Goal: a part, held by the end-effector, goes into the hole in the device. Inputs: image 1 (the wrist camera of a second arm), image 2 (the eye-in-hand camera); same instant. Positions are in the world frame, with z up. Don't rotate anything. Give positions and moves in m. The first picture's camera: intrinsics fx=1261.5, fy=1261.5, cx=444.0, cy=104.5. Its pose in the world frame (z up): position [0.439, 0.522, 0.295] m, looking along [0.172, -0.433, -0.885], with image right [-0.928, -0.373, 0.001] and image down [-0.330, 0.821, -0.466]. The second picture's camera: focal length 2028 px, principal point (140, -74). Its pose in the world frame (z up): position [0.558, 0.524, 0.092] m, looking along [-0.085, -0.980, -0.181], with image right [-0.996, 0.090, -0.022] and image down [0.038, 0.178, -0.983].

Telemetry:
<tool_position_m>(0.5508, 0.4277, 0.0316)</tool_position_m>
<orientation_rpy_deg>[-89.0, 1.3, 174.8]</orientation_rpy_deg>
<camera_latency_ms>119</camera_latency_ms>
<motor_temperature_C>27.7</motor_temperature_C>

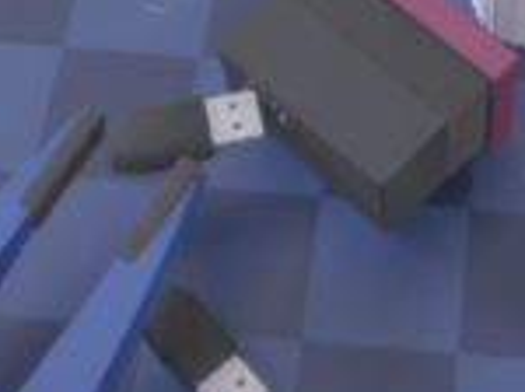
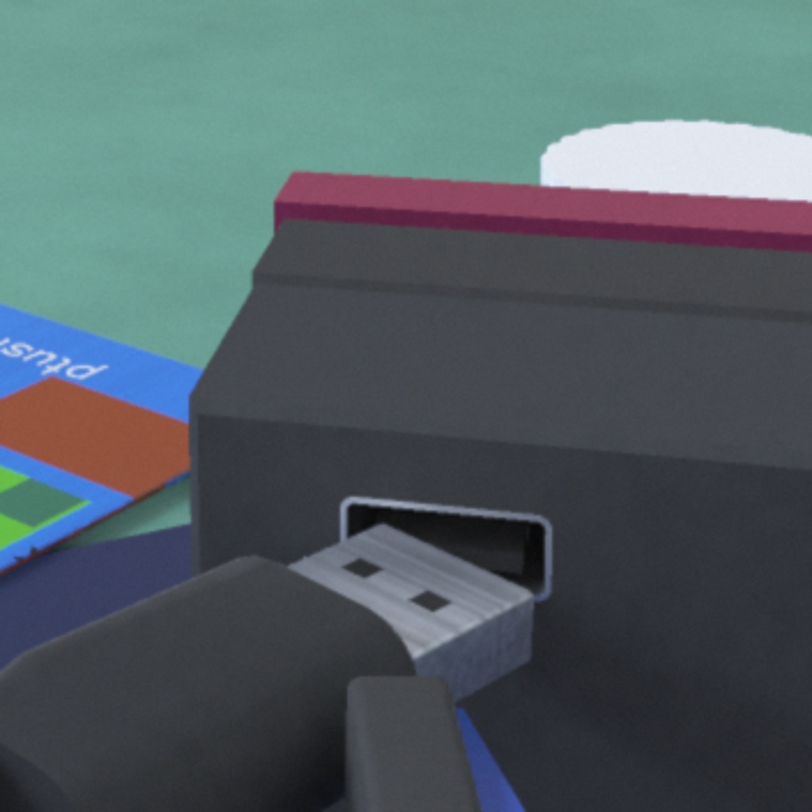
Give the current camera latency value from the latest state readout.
119 ms
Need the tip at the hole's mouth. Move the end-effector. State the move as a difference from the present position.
(-0.0002, -0.0035, 0.0009)
